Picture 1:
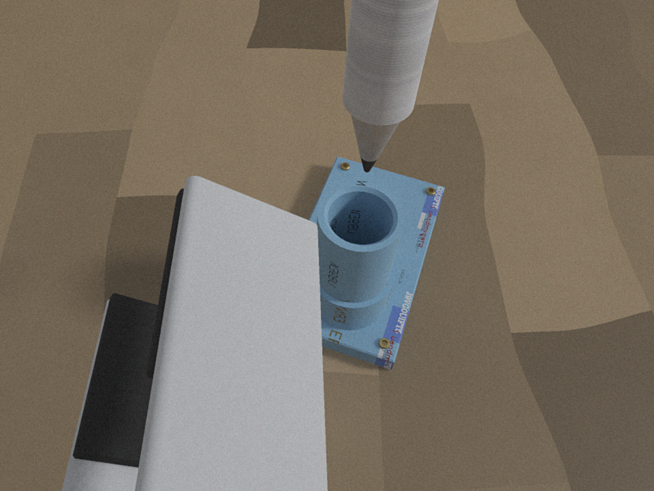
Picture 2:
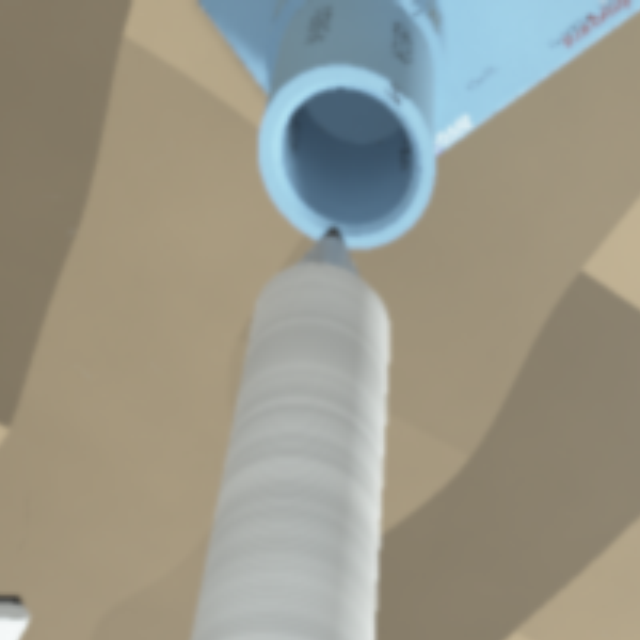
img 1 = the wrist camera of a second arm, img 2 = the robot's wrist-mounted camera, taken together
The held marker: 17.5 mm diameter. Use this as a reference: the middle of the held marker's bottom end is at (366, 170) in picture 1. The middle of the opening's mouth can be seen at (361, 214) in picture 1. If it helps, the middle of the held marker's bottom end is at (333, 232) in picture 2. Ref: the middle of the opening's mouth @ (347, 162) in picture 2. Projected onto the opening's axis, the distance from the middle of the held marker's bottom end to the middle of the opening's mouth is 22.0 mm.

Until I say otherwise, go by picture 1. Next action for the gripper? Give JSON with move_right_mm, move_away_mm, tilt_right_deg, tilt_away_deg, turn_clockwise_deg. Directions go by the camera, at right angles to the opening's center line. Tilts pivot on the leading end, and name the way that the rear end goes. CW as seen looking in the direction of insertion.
{"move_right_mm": 0.5, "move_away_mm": 0.7, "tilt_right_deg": 0, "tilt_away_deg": 0, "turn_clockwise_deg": 0}
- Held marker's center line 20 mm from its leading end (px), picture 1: (375, 117)
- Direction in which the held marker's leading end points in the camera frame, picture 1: [-0.05, 0.55, 0.83]
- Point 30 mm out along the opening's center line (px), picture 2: (336, 258)
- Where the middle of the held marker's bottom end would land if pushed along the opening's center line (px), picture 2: (342, 164)
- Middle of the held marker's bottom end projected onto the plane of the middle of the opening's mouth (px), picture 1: (359, 216)
